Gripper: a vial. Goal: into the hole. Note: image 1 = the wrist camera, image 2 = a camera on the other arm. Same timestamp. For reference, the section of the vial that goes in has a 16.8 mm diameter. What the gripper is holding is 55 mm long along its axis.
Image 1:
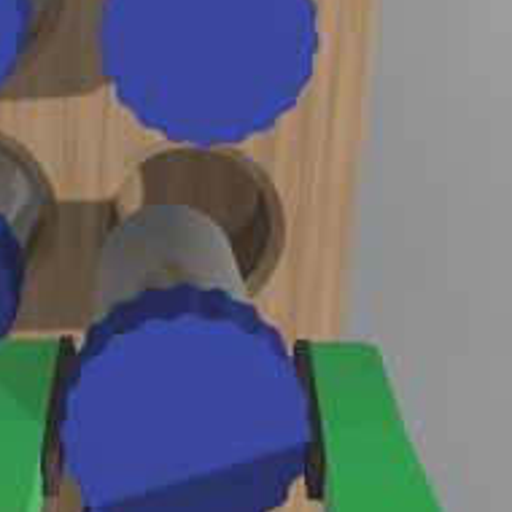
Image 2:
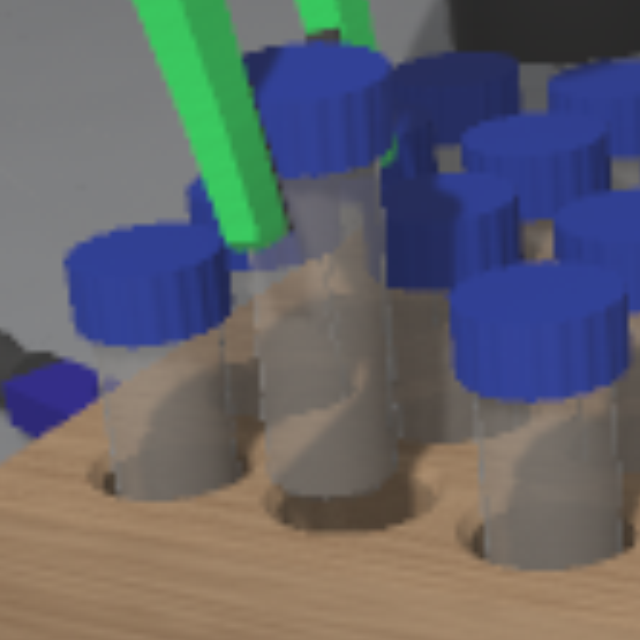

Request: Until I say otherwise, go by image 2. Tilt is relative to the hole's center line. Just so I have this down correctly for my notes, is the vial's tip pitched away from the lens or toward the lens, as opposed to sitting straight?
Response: Away
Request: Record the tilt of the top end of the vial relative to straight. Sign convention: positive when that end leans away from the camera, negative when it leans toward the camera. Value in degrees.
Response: -4°
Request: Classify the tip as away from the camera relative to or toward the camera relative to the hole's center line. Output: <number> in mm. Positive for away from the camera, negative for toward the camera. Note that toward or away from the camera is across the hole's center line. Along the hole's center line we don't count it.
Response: 4.7
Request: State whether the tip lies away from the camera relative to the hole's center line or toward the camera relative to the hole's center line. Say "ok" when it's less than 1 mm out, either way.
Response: Away
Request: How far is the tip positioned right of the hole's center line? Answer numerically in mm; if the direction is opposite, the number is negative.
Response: -2.5
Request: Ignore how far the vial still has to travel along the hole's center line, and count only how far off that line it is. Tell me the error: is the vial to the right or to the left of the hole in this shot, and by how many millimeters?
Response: To the left, 2.5 millimeters
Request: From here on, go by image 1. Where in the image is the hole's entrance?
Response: [189, 230]
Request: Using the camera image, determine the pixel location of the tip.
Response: [166, 267]
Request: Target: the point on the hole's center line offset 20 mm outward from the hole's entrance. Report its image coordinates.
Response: [189, 283]
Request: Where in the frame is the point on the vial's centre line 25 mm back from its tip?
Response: [173, 328]
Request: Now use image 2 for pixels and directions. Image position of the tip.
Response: [332, 471]
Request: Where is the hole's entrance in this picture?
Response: [354, 492]
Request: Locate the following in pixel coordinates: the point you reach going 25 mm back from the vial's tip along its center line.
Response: [319, 297]
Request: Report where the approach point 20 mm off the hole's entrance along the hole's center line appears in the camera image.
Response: [339, 348]
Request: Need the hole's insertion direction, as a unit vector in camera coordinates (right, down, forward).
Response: [0.10, 0.89, 0.44]
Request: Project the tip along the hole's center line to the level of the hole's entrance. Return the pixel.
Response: [333, 479]
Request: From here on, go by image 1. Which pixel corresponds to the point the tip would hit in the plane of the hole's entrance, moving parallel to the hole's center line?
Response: [166, 265]
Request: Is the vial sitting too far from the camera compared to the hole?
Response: Yes
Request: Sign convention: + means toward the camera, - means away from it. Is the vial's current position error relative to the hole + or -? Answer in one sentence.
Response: The error is -.
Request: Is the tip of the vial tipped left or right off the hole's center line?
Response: Left
